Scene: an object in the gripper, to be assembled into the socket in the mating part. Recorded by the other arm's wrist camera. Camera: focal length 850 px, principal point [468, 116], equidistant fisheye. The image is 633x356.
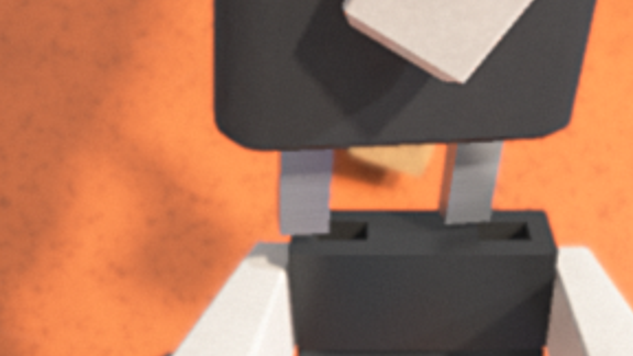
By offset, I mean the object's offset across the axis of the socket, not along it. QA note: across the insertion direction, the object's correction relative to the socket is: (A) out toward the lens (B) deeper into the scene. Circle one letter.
B
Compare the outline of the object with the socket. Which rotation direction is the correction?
Clockwise
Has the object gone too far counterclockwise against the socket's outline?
Yes
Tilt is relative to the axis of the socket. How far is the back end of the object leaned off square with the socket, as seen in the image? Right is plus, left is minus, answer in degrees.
5°
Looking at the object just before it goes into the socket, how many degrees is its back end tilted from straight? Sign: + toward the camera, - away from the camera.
+4°
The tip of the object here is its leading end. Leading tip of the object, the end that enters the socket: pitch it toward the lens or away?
Toward the lens
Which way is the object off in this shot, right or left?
It's off to the left.
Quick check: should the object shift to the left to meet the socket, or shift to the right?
It should shift to the right.
